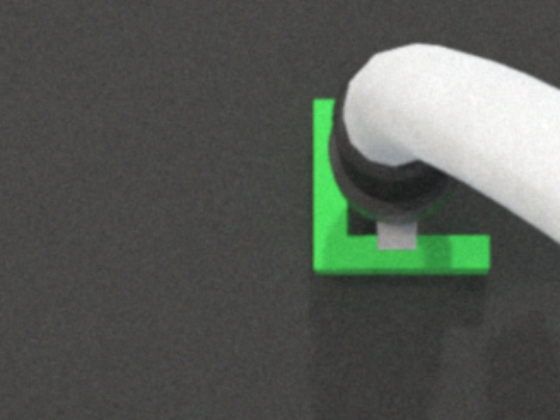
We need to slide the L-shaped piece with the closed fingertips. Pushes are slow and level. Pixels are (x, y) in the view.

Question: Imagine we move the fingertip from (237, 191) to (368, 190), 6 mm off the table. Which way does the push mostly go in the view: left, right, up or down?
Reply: right

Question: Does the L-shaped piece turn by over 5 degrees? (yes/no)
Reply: yes
